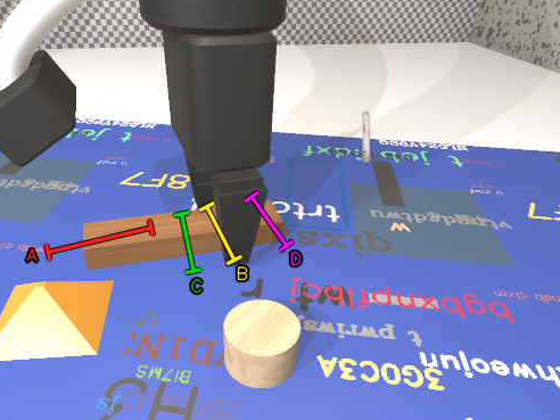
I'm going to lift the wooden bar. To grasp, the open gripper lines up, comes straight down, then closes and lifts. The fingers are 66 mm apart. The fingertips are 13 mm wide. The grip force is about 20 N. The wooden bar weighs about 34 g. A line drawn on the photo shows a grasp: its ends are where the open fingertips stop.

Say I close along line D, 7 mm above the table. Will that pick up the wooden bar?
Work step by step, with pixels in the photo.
Open fingertips: (251, 196) and (286, 245)
Way in: clear.
The fingers overlap it by 9 mm from their tips.
Width at the pads: 28 mm
Once gripped, the pads press on it head-on.
Weight: about 34 g
Center of mass: (186, 232), 59 mm horizontally from the middle of where it's gripped
The pads can hold that.
Answer: Yes.
